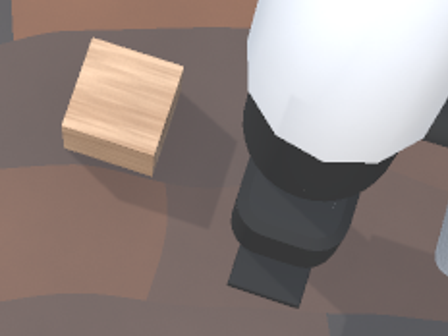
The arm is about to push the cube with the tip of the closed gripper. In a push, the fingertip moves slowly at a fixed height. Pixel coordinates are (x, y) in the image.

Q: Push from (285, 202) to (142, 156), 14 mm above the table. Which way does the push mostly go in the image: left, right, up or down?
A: left

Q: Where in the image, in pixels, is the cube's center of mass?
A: (122, 108)

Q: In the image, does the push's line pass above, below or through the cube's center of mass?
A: Below it

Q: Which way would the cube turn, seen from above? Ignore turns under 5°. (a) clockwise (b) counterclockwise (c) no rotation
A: a
